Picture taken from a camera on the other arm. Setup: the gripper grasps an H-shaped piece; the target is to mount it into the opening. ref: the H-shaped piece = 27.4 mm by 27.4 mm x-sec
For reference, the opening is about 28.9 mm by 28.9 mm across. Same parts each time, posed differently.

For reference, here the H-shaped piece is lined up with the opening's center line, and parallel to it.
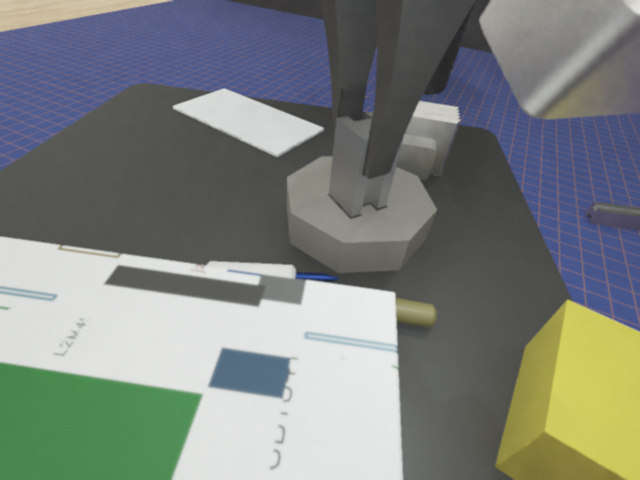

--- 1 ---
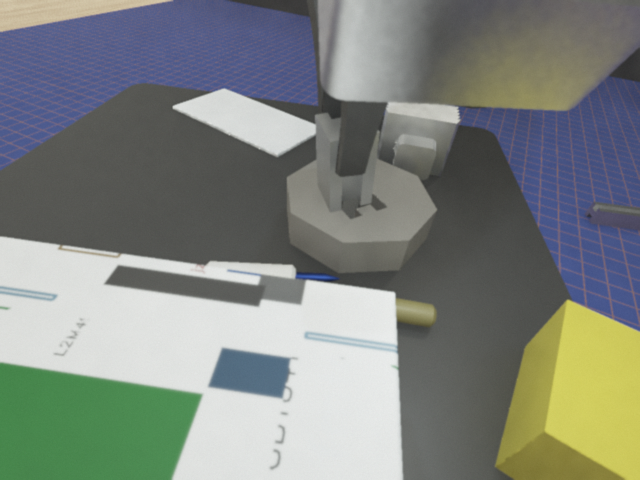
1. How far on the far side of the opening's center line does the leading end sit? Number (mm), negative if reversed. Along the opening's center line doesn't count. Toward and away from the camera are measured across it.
0.4
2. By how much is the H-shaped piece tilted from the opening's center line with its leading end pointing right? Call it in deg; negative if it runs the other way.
4
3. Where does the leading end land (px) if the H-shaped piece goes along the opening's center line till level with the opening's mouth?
(343, 197)

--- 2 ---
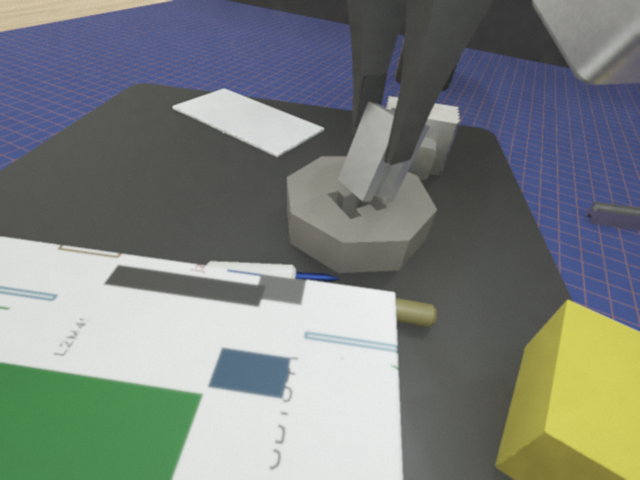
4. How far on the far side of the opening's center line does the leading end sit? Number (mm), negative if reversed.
4.5
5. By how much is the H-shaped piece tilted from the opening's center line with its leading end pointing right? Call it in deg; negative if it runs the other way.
-12
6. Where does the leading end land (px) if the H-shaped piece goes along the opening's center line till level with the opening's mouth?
(364, 197)

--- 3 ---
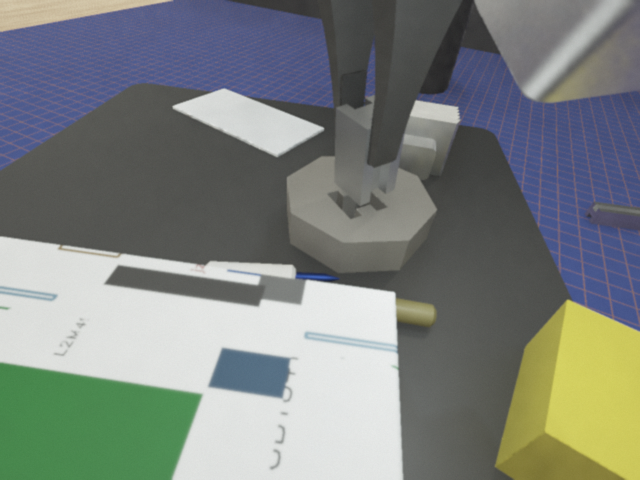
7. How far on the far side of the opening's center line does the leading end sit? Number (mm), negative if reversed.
2.7
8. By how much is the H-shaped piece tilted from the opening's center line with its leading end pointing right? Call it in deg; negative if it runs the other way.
4
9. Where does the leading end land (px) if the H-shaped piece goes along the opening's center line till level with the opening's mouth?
(361, 198)

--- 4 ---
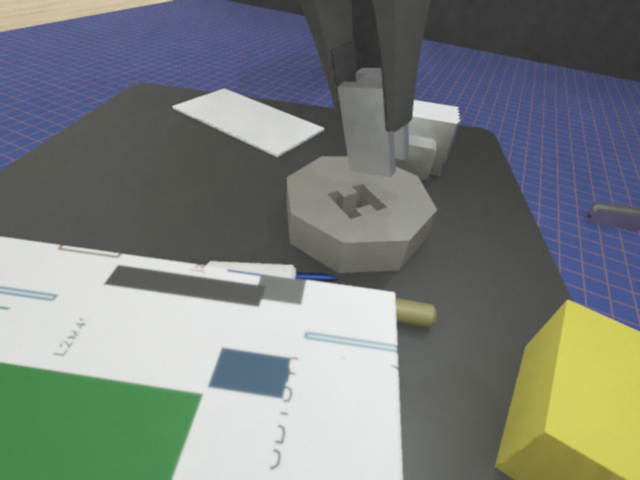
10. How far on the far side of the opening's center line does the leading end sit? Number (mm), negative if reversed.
8.9
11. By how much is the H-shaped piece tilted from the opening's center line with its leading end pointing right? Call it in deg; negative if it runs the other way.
15
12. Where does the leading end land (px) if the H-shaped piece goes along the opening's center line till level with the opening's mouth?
(372, 194)

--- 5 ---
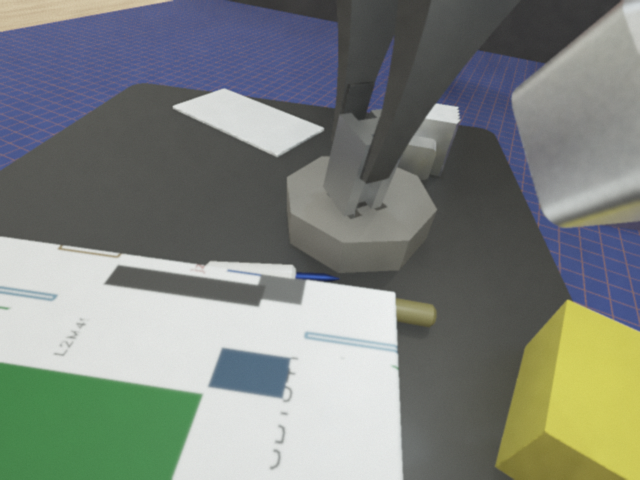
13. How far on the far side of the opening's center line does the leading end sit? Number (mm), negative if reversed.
-5.2
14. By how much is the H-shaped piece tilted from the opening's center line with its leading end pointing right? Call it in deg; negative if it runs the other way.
-7
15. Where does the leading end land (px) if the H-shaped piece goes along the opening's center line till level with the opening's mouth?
(350, 203)

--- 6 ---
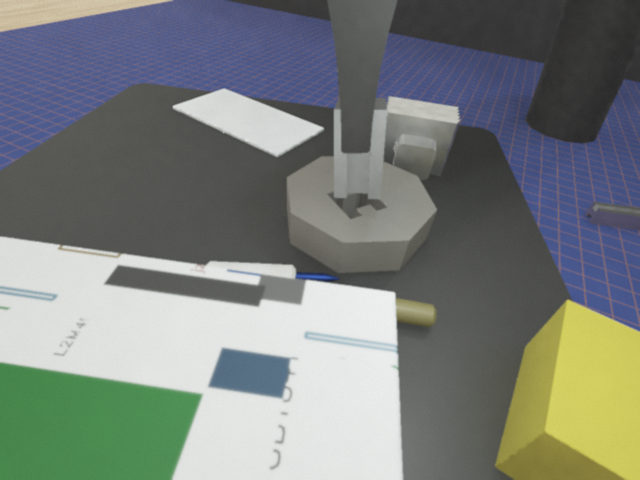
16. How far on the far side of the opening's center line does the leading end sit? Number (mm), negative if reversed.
-2.7
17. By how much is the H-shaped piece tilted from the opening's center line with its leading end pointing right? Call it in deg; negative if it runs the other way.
7
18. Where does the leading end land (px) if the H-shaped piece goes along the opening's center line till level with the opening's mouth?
(355, 202)
